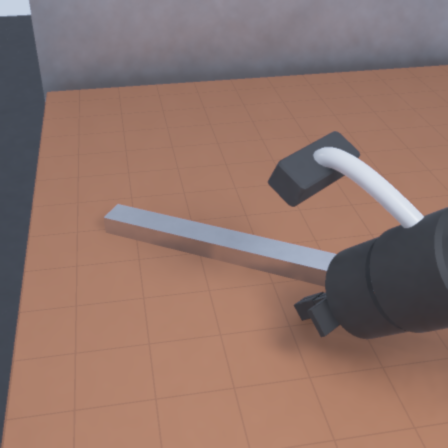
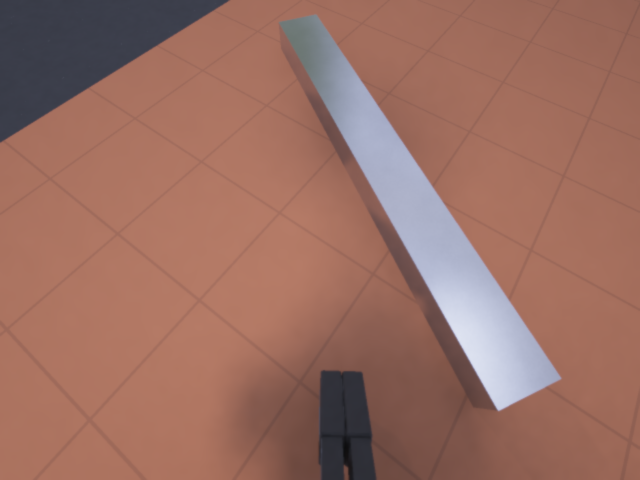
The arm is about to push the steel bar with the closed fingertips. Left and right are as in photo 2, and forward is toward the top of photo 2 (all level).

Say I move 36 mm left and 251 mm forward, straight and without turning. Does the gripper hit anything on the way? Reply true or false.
true
